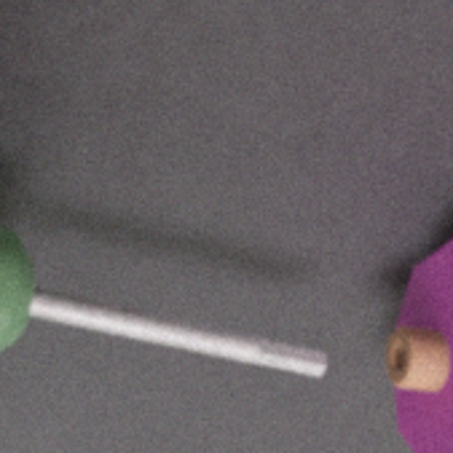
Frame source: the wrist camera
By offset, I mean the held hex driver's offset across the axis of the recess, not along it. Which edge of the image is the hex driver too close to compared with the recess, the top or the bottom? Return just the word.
bottom
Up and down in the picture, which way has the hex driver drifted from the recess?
Down
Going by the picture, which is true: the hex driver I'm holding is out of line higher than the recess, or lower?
lower
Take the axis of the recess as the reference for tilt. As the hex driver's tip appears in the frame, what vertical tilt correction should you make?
Tip tilted up
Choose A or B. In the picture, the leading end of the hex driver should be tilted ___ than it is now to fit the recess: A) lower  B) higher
B
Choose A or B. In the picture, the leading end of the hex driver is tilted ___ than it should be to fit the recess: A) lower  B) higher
A
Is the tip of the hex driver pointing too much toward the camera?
No
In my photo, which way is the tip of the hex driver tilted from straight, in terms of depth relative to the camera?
Away from the camera
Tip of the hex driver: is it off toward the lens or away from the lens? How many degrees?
Away from the lens, 5°
